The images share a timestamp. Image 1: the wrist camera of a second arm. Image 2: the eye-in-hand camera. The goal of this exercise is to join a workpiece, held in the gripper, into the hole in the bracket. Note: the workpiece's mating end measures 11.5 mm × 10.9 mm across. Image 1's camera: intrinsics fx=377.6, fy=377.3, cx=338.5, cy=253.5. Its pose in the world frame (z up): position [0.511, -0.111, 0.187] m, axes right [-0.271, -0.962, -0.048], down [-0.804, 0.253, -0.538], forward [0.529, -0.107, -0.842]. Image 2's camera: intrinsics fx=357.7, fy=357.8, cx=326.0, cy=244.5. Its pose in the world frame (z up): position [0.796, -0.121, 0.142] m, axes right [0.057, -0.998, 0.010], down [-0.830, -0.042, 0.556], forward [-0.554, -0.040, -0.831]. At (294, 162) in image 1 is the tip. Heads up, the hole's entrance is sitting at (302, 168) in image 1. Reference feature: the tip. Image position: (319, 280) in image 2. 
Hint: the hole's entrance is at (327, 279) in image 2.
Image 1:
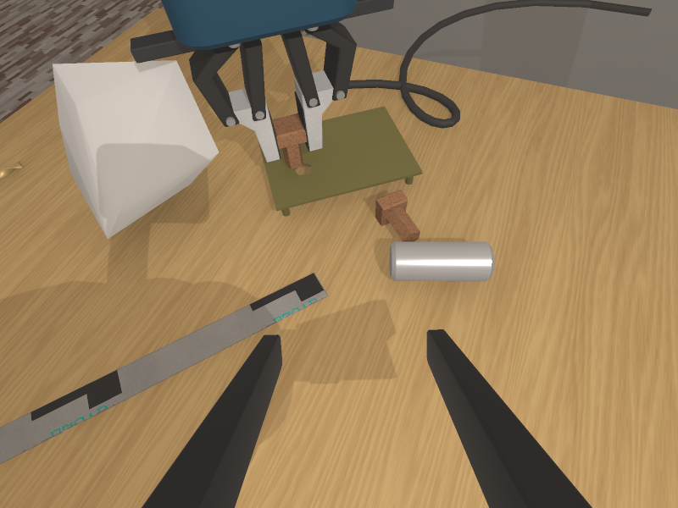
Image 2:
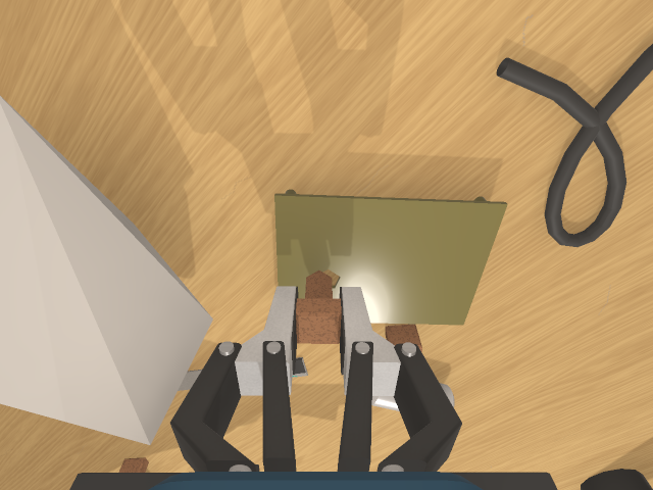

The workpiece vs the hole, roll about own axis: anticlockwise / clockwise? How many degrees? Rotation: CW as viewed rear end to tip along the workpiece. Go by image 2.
1° anticlockwise
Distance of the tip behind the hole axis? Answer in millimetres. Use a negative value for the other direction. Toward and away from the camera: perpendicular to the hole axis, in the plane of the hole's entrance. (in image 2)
-3.0
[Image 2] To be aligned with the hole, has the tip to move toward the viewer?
no
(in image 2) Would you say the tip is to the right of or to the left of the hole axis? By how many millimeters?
4.0 mm left
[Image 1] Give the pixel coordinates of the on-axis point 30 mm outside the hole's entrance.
(296, 131)
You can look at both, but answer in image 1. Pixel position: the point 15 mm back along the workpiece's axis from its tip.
(291, 144)
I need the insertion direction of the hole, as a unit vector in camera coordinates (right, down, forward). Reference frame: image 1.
[0.05, 0.54, 0.84]
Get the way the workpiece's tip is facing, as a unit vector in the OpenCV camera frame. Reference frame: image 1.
[0.05, 0.54, 0.84]
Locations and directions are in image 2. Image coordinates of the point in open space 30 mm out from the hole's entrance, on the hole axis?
(328, 328)
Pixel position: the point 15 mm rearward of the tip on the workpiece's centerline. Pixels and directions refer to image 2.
(318, 303)
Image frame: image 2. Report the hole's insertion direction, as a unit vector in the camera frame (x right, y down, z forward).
[-0.01, -0.56, 0.83]
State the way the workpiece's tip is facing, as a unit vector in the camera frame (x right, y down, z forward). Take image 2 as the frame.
[-0.01, -0.56, 0.83]
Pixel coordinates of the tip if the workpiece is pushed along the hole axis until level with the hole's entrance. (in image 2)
(319, 274)
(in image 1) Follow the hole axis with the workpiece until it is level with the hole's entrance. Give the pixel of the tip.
(295, 167)
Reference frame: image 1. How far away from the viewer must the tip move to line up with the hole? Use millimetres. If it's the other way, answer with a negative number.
-2.4
